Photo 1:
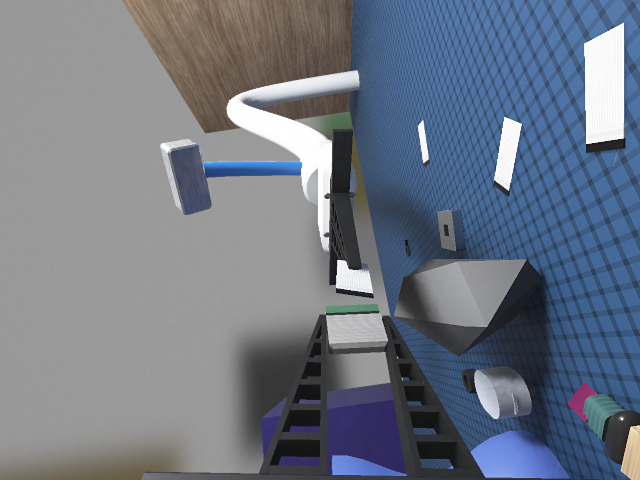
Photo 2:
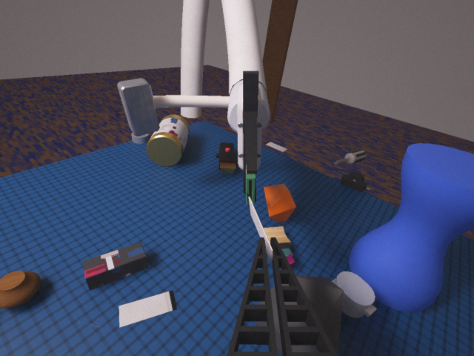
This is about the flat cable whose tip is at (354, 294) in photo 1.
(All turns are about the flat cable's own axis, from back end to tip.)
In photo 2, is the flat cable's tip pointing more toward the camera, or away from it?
away
